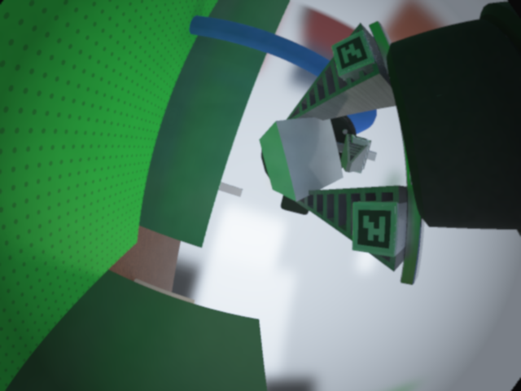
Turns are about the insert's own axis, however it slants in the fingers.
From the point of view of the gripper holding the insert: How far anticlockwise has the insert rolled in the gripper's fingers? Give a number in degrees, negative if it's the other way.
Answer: 18
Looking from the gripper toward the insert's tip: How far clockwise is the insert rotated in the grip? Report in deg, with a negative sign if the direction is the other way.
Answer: -18
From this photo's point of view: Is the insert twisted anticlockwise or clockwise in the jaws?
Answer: Anticlockwise
